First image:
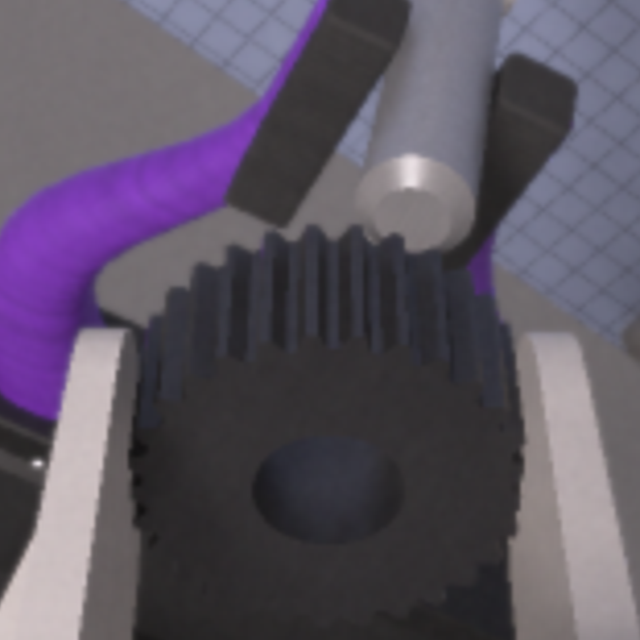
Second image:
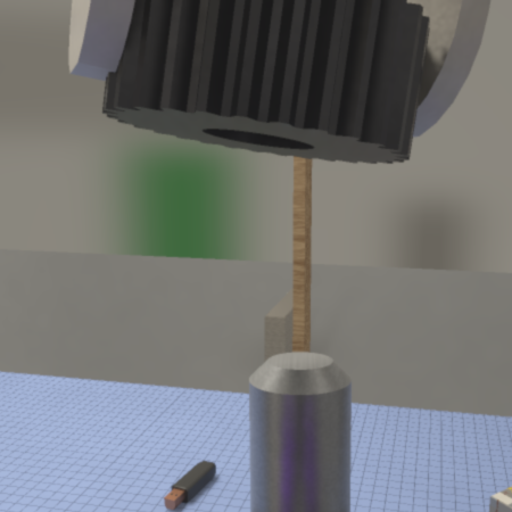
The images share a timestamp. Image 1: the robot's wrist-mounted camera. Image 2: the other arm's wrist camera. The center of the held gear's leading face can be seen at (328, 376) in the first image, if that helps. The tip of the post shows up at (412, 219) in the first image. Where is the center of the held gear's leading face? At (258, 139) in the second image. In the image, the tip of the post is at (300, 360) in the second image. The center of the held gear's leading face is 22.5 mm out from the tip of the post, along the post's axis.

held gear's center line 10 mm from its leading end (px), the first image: (328, 467)
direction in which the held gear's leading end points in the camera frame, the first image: [0.00, -0.60, 0.80]
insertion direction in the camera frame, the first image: [0.15, -0.58, 0.80]
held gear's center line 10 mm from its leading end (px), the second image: (272, 35)
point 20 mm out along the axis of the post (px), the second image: (300, 166)
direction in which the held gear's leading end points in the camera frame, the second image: [-0.14, 0.99, 0.09]
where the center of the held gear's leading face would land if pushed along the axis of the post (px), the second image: (260, 363)
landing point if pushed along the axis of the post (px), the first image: (365, 209)
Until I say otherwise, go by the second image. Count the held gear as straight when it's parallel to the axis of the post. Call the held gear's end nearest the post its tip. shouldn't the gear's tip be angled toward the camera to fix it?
no
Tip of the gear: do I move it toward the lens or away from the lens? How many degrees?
Away from the lens, 2°
